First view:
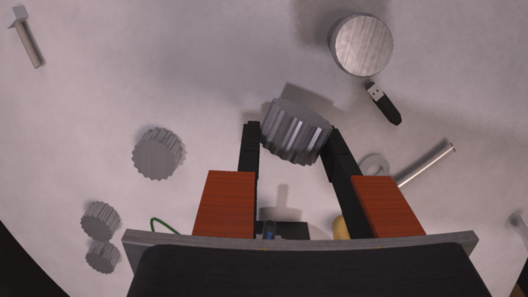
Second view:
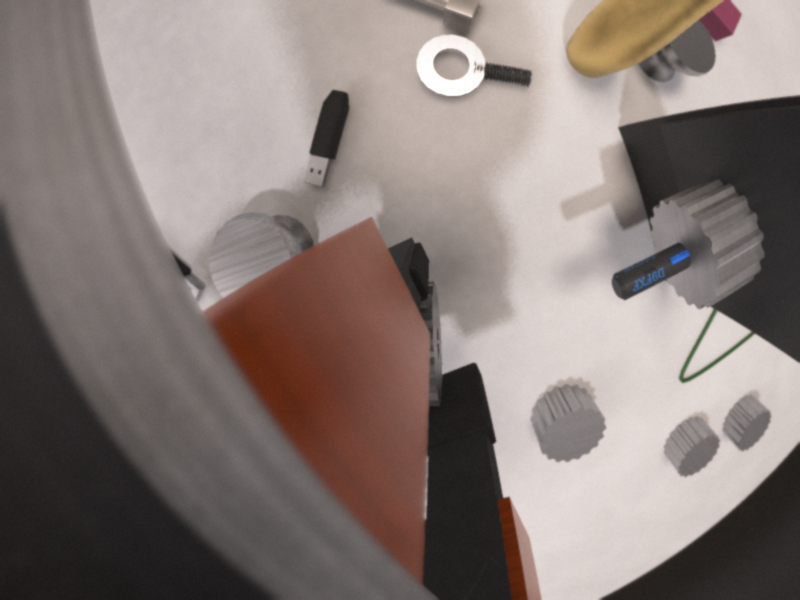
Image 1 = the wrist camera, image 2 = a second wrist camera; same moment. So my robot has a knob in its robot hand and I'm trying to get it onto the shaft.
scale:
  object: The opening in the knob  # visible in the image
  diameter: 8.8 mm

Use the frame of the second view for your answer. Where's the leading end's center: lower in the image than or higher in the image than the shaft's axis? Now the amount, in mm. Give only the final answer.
5.9 mm higher
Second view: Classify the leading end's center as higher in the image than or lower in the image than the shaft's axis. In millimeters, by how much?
5.9 mm higher
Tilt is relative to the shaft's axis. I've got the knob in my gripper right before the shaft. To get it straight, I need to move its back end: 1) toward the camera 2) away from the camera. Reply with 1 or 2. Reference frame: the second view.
2
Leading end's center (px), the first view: [286, 147]
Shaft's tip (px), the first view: [269, 223]
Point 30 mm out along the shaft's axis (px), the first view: [273, 185]
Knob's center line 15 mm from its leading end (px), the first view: [297, 124]
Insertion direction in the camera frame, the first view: [-0.05, 0.88, 0.47]
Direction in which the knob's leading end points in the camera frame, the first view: [-0.38, 0.84, 0.38]
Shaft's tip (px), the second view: [616, 288]
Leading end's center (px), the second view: [438, 343]
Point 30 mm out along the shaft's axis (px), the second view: [525, 329]
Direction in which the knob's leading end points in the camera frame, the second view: [0.99, -0.06, -0.15]
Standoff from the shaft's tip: 54.5 mm
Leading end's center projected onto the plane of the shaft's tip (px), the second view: [609, 269]
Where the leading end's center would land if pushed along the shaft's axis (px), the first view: [278, 221]
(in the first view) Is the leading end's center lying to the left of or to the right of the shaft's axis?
Right
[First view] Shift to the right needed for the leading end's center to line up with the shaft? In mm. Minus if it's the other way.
-5.5
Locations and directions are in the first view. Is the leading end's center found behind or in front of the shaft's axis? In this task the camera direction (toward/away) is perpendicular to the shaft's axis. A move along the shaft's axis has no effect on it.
Behind
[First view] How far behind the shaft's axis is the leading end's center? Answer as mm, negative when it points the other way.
2.4
